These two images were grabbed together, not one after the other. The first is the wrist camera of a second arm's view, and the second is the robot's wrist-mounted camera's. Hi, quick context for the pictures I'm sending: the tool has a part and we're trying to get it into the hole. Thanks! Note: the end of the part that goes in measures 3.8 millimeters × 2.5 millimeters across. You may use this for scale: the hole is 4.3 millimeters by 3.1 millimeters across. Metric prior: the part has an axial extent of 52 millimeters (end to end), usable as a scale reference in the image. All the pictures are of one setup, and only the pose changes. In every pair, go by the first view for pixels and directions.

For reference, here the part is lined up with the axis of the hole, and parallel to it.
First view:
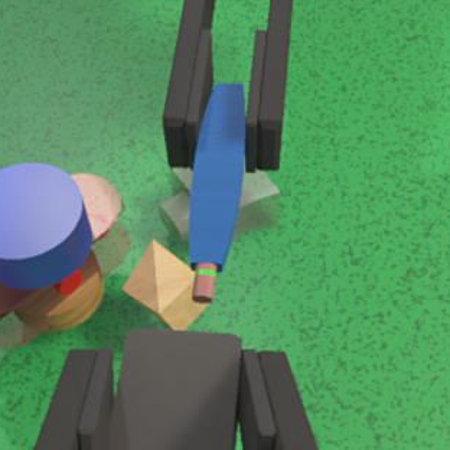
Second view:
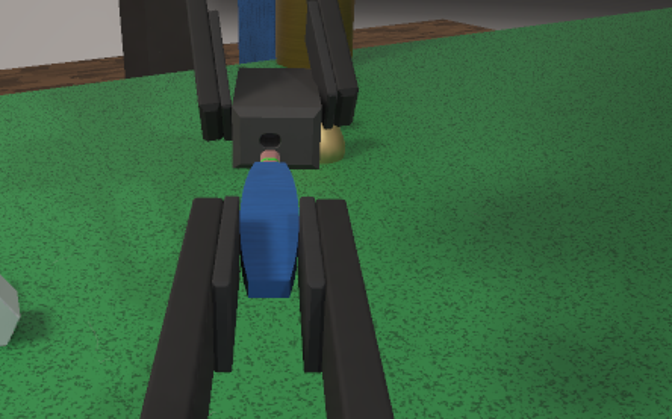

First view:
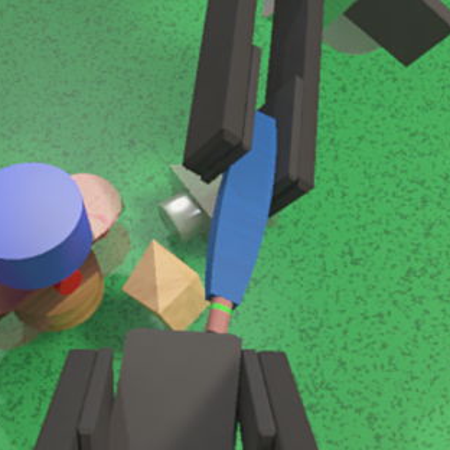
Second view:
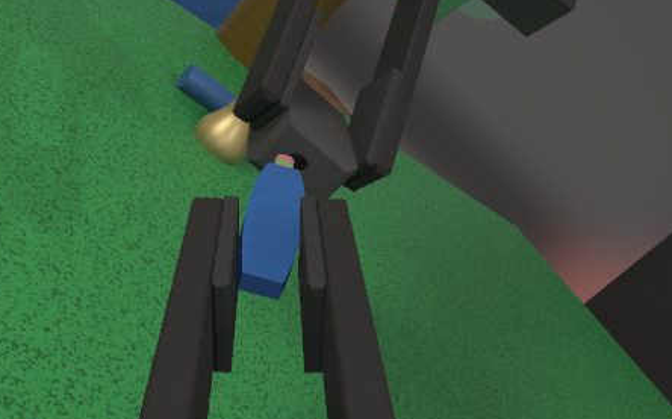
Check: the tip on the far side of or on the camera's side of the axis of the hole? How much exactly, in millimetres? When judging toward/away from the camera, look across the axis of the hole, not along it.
far side, 0.3 mm

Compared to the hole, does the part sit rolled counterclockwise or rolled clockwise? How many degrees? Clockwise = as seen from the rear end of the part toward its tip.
counterclockwise, 27°

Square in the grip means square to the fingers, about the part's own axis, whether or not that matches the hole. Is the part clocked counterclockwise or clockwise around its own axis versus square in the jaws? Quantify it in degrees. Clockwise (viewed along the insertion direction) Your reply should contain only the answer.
clockwise, 14°
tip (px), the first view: (215, 335)
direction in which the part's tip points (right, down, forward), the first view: [-0.20, 0.88, -0.43]

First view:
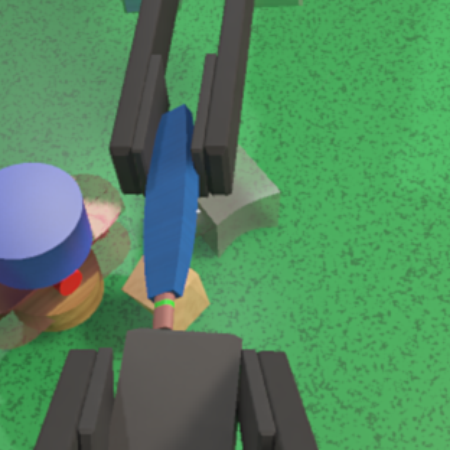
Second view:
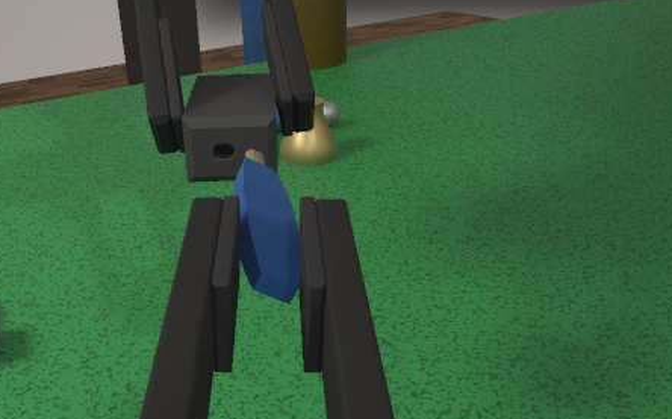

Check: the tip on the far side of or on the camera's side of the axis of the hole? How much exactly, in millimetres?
far side, 1.2 mm

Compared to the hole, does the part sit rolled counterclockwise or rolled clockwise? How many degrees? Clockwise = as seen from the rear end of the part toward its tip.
clockwise, 29°

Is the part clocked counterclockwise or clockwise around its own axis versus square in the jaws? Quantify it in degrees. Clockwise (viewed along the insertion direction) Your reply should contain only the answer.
clockwise, 27°
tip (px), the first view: (162, 331)
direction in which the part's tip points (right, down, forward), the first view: [-0.05, 0.90, -0.44]
